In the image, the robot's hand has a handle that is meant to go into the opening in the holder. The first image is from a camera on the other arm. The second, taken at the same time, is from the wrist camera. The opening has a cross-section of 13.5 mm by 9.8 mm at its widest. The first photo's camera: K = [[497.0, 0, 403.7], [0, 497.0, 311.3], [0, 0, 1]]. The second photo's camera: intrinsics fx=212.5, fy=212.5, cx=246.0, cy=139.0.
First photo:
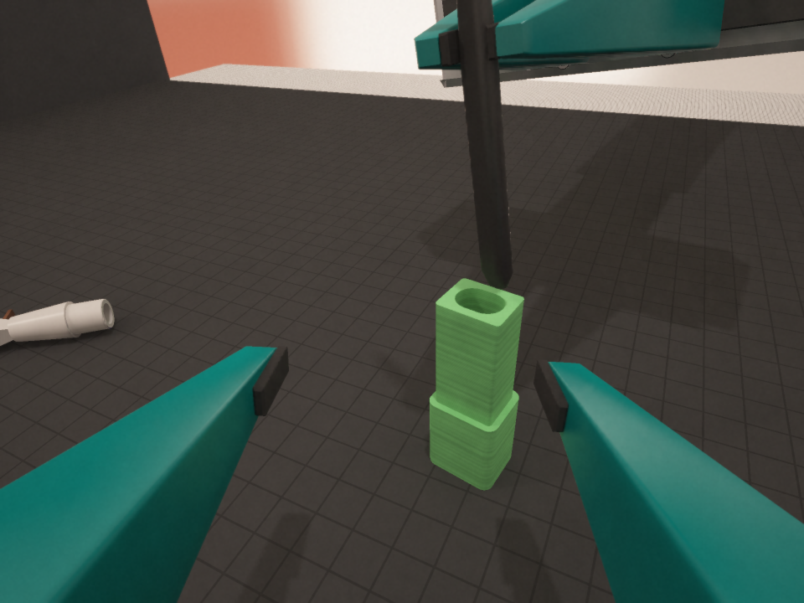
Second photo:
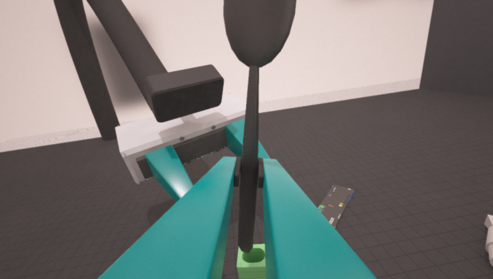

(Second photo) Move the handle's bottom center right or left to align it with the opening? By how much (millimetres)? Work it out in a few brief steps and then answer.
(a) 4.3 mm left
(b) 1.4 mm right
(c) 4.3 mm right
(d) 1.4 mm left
Bottom at (245, 250), opening at (253, 255)
Gap along the axis ≈ 5.6 mm
Pushed straight in, it lands at (246, 257)
Its miss has a component of 7.5 px left
Scale that way ≈ 1.73 px/mm
Offset = 7.5 / 1.73 = 4.3 mm
Final answer: c

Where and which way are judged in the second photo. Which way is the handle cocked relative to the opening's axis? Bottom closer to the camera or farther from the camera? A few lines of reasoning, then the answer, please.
If it were straight, the handle would be seen about 42° from end-on
It's seen about 40° from end-on
Its upper end leans 42 - 40 = 2° closer to the camera, so its bottom points farther from the camera
Final answer: Farther

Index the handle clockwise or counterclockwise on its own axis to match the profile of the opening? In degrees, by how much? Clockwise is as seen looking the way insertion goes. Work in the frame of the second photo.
21° counterclockwise

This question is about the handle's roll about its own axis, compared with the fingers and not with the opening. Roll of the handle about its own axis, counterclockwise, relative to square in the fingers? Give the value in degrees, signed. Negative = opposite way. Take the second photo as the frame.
-22
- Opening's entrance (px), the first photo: (479, 300)
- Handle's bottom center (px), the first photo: (498, 284)
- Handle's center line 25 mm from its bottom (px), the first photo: (489, 188)
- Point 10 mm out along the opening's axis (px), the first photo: (481, 267)
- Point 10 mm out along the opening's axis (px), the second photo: (251, 242)
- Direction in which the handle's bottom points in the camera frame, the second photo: [-0.04, 0.92, 0.38]
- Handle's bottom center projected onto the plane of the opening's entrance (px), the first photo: (496, 303)

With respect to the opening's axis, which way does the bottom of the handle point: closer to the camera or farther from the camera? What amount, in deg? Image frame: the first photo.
5° closer

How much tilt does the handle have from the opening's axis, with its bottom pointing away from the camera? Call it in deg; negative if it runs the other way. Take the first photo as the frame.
-5

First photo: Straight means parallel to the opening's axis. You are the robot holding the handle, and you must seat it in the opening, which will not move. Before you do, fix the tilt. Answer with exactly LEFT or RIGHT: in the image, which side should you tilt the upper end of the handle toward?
RIGHT

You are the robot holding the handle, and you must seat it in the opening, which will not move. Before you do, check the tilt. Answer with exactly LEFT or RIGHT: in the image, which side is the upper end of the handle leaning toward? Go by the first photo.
LEFT
